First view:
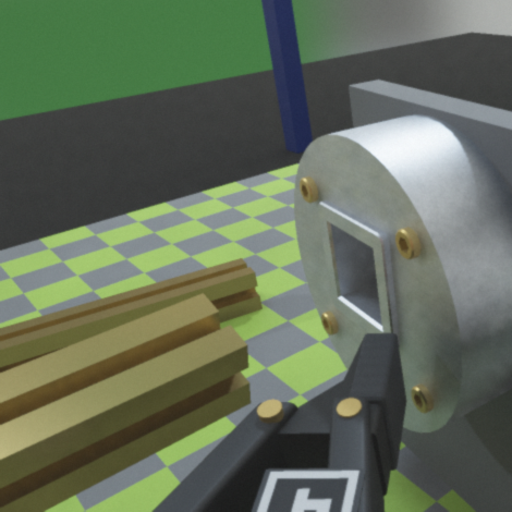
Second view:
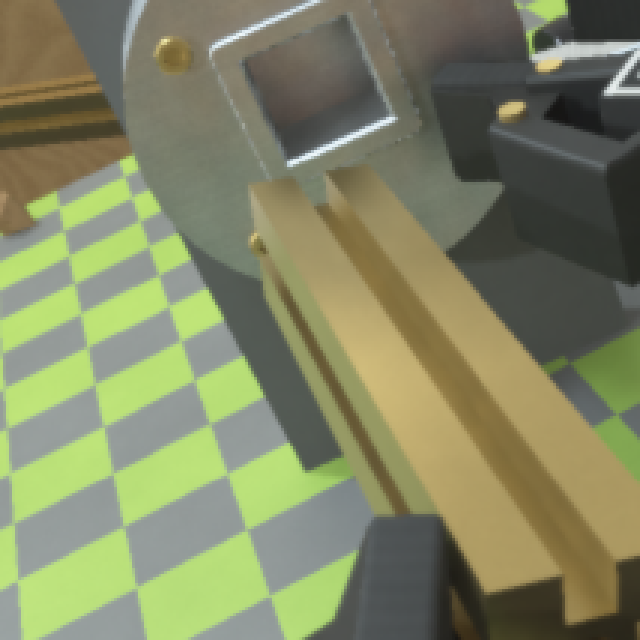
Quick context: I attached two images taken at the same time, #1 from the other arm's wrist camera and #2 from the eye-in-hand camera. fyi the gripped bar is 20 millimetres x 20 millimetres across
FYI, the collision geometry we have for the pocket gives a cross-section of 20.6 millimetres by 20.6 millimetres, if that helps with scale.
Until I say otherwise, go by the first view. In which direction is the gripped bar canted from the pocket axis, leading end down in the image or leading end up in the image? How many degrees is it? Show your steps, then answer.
Leading end at (227,348)
30 mm back along its center line: (92,410)
If it were straight, that would be at (88,402)
The difference has a component of 8.1 px down in the image
At about 4.78 px/mm, that's 8.1 / 4.78 = 1.7 mm
Its back end leans asin(1.7 / 30) = 3° that way, so its leading end points up in the image
Answer: up, 3°

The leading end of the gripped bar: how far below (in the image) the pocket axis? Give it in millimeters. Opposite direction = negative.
5.6

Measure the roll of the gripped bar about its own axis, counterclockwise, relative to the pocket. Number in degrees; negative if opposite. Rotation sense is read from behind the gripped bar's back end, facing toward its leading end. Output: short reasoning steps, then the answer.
Across its leading end, its midline runs from (206,323) to (249,375)
Matched to the pocket, that would run from (208,333) to (247,365)
So it's rolled about 17° clockwise
Answer: -17

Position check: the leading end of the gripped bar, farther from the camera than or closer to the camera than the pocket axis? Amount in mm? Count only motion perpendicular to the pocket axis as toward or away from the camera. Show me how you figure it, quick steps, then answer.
The first view: leading end at (227,348), pocket at (354,275)
The second view: leading end at (315,231), pocket at (318,90)
Let g be the gap along the axis, d the offset away from the first view's camera, and s the offset downward in the first view
s ≈ 5.6 mm
In the first view it looks 33.5 mm out along the axis: 0.92 g + 0.4 d - 0.01 s = 33.5
In the second view it looks -9.5 mm across the axis (right is positive): -0.85 d + 0.53 s = -9.5
Solving: g = 30.1 mm, d = 14.7 mm
Answer: farther, 14.7 mm

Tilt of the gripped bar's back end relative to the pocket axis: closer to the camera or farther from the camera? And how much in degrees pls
closer, 5°

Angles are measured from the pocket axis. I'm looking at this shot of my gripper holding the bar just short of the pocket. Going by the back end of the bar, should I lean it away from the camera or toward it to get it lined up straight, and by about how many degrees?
Away from the camera, 5°
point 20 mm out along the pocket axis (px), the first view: (276,303)
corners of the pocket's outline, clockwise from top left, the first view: (328,223), (371,249), (381,328), (338,296)
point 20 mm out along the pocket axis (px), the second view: (332,124)
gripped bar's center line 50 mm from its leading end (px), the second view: (393,350)
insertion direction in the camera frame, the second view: [-0.20, -0.43, 0.88]
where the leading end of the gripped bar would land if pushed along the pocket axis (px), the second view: (296,171)
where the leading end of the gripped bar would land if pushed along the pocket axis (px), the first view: (340,304)

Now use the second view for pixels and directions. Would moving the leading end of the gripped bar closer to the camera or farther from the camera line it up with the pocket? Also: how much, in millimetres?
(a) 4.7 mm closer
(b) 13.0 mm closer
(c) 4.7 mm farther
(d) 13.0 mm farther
b

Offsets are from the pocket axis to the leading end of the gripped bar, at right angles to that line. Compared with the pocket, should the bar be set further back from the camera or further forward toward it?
Further forward
